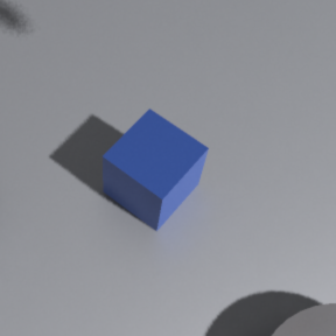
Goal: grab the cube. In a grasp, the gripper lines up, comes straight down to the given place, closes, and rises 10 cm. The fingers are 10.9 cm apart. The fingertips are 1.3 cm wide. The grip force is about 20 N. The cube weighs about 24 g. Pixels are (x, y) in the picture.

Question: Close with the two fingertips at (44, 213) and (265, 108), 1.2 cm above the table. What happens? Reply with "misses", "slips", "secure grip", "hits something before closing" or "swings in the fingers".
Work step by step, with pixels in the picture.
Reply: Way in: clear.
The fingers overlap it by 1.8 cm from their tips.
Width at the pads: 3.3 cm
Once gripped, the pads press on it about 10° from head-on.
Weight: about 24 g
Center of mass: (153, 171), 0.6 cm horizontally from the middle of where it's gripped
The pads can hold that.
Answer: secure grip
